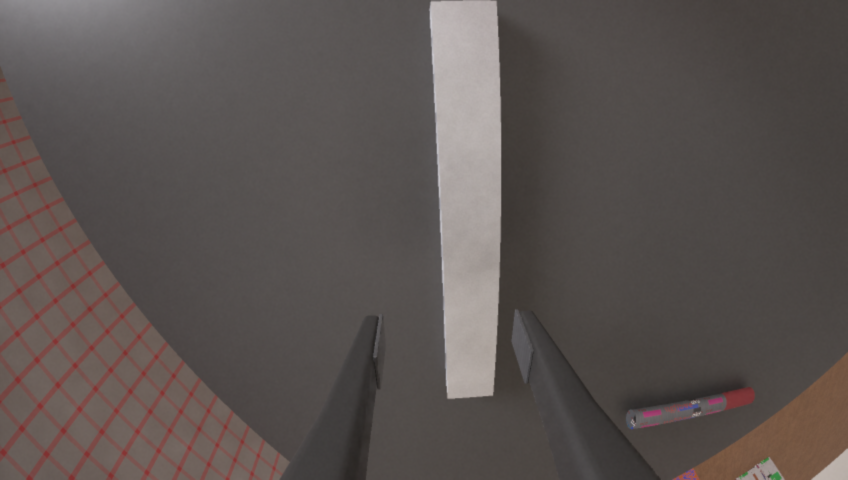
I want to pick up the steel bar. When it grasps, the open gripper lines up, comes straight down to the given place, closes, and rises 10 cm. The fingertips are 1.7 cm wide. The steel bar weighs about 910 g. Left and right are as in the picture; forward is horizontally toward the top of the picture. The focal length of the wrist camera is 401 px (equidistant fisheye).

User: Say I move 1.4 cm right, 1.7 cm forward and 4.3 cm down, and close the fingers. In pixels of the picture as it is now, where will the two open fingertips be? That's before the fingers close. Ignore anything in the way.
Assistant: (417, 251) and (525, 248)

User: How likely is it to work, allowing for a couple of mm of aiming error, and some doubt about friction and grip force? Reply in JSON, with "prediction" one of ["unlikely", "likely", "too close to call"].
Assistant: {"prediction": "likely"}
